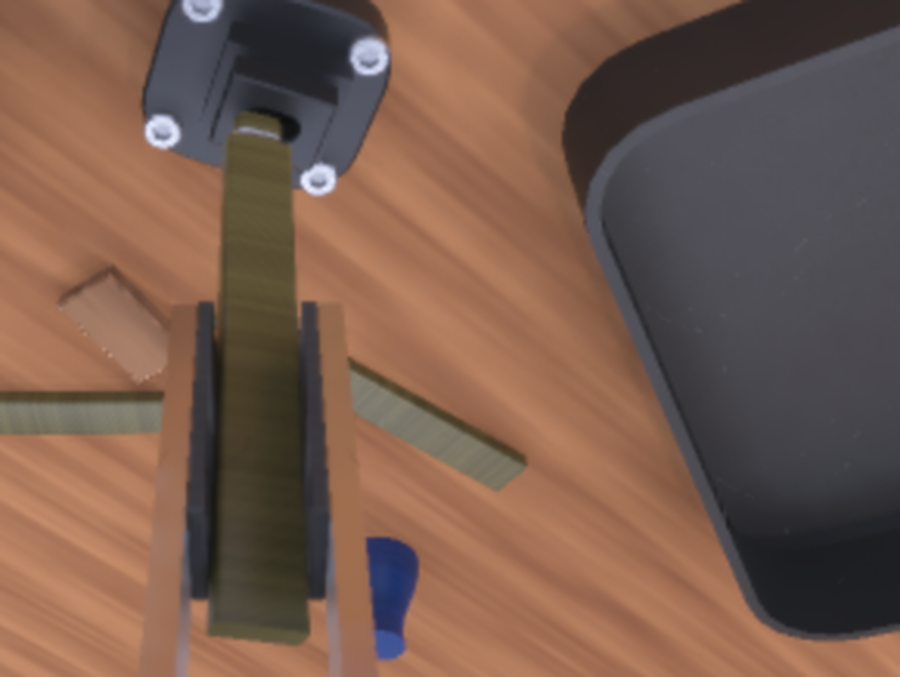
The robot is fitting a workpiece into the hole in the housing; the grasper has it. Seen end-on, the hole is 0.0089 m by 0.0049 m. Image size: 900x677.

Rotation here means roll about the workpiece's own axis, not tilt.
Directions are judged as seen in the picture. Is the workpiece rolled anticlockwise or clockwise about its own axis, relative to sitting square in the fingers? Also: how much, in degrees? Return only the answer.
clockwise, 18°

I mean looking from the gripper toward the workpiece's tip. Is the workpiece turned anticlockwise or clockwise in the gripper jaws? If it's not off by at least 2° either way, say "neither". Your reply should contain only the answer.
clockwise

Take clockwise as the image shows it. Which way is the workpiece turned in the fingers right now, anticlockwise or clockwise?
clockwise

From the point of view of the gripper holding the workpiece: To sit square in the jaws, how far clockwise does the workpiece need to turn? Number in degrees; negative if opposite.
-18
